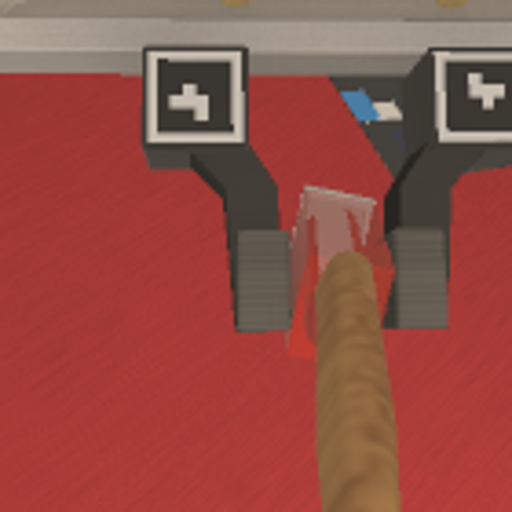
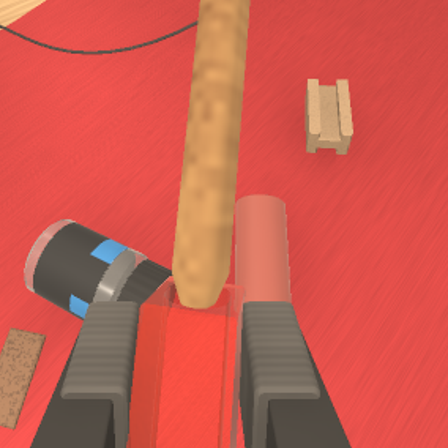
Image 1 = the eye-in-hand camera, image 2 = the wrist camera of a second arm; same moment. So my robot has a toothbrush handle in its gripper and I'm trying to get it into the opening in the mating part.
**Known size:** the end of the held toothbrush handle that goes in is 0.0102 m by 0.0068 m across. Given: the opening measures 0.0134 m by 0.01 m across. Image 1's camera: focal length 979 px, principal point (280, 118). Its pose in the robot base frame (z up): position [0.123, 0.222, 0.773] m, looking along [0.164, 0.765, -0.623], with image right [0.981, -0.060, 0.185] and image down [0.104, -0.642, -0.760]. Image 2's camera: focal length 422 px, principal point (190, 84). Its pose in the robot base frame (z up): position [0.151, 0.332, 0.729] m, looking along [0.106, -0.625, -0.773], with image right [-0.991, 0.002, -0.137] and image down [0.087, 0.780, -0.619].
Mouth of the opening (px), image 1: (339, 314)
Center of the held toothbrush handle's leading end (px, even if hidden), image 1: (342, 271)
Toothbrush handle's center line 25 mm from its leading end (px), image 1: (348, 350)
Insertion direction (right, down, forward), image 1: [0.01, -0.21, 0.98]
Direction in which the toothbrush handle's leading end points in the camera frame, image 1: [0.03, -0.25, 0.97]
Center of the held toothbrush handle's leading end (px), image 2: (198, 302)
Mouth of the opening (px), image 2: (198, 293)
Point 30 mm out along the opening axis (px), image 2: (212, 103)
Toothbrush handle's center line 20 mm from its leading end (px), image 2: (211, 157)
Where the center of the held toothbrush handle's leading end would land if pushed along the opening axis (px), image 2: (197, 309)
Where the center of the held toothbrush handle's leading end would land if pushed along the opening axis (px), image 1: (342, 269)
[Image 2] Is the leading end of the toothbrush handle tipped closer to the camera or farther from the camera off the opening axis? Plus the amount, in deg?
3° closer
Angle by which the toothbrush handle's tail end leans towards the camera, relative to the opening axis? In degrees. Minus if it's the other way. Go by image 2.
-3
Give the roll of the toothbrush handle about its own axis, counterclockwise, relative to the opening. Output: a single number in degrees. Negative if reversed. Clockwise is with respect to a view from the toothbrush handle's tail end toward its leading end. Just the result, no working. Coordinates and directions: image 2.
-14
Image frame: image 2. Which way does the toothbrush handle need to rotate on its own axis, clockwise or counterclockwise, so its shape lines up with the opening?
Counterclockwise
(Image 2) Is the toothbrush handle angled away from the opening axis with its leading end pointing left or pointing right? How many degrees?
1° left
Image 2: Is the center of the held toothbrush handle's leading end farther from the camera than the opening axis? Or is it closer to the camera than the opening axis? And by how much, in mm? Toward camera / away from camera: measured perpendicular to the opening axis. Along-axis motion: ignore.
7 mm closer
